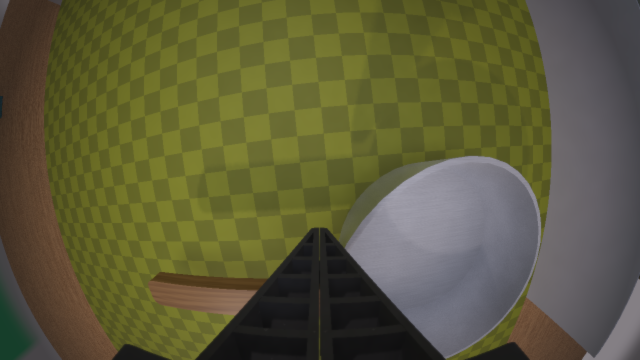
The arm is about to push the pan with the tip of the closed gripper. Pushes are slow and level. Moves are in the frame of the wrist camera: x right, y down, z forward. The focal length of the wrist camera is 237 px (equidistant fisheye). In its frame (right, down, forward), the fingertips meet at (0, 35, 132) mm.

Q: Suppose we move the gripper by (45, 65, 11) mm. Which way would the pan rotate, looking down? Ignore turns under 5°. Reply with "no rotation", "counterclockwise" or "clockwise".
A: counterclockwise
